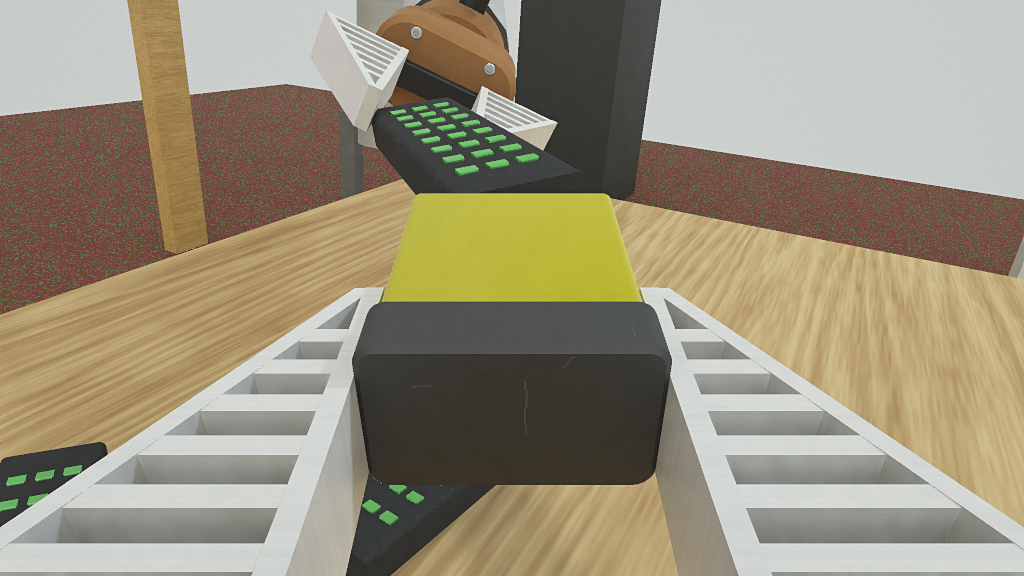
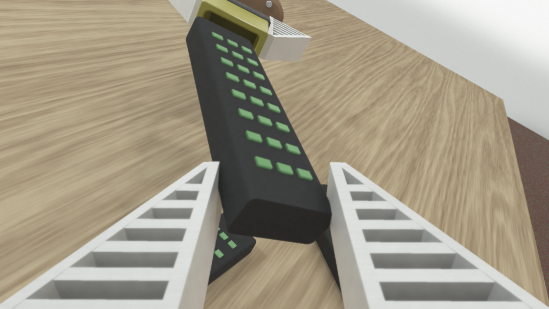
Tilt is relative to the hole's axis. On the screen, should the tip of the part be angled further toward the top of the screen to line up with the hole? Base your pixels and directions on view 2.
No

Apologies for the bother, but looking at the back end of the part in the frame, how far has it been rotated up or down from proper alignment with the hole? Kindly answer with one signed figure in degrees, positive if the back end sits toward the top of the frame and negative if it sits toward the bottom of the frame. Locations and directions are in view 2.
-14.7°

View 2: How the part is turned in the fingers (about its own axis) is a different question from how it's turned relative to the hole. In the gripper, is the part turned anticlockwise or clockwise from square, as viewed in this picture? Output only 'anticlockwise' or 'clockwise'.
clockwise

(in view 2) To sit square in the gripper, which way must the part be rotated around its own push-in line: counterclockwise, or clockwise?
It must be rotated counterclockwise, by 32.9 degrees.

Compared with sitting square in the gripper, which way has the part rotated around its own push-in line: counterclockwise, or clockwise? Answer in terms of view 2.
It has rotated clockwise, by 32.9 degrees.

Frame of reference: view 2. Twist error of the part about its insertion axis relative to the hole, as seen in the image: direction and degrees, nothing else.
clockwise 4.9°

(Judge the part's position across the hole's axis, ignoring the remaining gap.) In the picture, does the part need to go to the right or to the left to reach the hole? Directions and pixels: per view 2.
It needs to go to the right.

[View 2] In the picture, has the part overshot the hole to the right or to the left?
It has overshot to the left.

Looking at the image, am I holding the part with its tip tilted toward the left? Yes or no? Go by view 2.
Yes
